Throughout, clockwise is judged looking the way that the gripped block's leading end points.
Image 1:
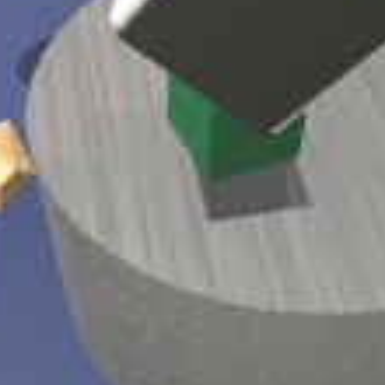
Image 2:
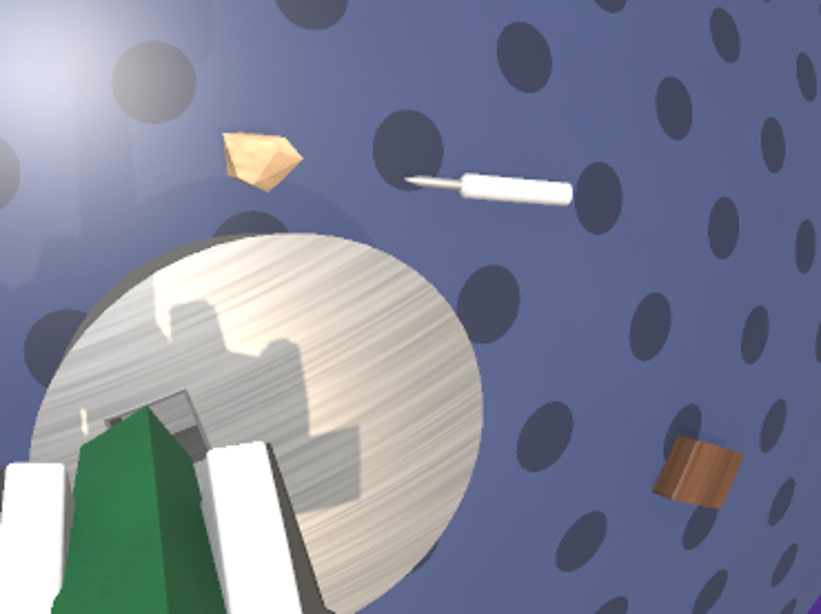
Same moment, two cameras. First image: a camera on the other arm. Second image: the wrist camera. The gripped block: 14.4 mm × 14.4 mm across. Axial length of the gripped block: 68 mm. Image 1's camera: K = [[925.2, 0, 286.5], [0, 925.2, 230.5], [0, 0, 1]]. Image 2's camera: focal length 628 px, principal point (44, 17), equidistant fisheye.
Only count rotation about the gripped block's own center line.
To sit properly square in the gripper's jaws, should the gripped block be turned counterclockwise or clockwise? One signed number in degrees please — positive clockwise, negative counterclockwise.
31
